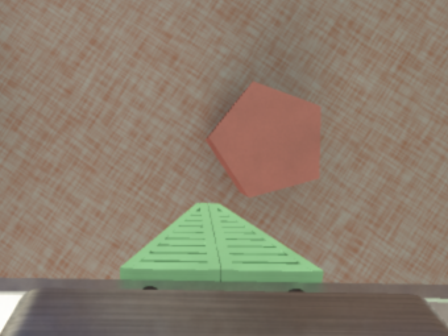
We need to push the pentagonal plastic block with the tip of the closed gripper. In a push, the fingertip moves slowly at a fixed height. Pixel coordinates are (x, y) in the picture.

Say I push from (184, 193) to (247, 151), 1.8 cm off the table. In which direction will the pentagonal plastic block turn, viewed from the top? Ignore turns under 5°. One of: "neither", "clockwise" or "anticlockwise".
neither

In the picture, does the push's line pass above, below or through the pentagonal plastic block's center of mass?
Through it

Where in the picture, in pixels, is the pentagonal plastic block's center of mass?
(263, 141)
